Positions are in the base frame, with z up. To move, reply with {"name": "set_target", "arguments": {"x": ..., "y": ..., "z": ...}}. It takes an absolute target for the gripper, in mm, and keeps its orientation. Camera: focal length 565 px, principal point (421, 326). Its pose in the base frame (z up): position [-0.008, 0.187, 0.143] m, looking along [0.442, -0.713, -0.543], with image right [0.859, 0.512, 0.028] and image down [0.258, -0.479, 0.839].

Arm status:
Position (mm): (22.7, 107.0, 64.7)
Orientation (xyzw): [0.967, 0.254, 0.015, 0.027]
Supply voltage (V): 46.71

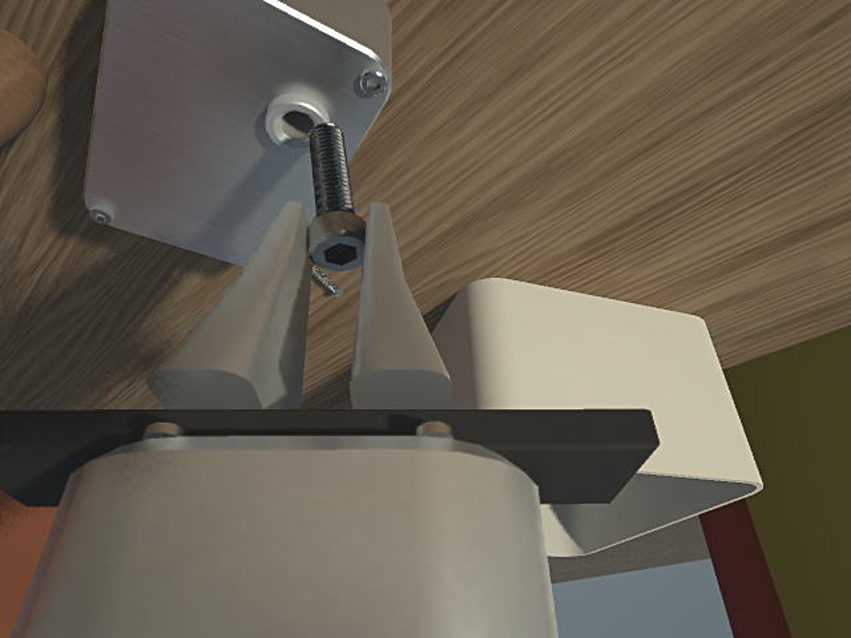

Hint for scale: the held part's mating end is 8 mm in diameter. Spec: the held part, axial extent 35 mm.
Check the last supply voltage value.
46.71 V
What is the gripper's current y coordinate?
107.0
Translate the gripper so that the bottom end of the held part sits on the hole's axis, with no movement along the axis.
{"name": "set_target", "arguments": {"x": 17.7, "y": 100.2, "z": 64.7}}
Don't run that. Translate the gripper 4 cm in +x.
{"name": "set_target", "arguments": {"x": 62.7, "y": 107.0, "z": 64.7}}
